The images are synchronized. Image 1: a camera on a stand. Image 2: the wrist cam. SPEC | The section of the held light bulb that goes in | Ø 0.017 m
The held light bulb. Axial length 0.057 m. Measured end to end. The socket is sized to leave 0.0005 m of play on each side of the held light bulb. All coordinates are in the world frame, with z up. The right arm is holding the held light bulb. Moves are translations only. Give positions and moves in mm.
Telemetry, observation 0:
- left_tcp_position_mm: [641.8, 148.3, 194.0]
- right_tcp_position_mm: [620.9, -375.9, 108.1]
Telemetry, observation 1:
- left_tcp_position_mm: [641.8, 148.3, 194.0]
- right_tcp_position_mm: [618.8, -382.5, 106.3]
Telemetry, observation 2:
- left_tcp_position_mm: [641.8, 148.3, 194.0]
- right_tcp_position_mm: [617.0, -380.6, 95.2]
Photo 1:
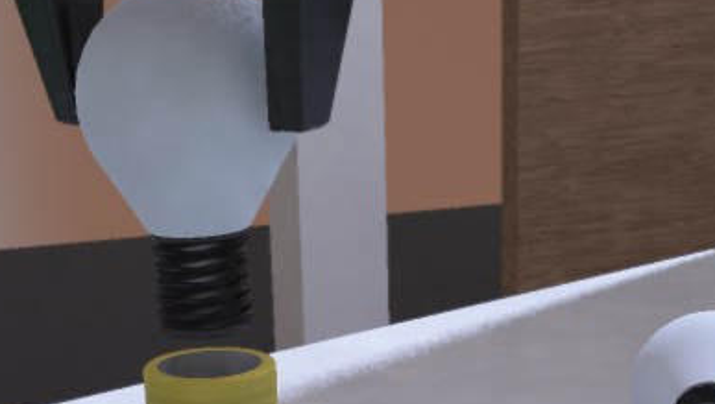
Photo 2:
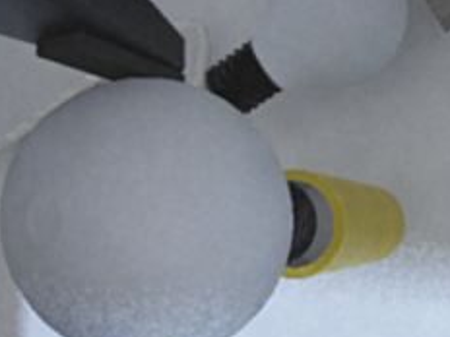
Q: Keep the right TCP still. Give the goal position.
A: [617.0, -380.6, 95.2]
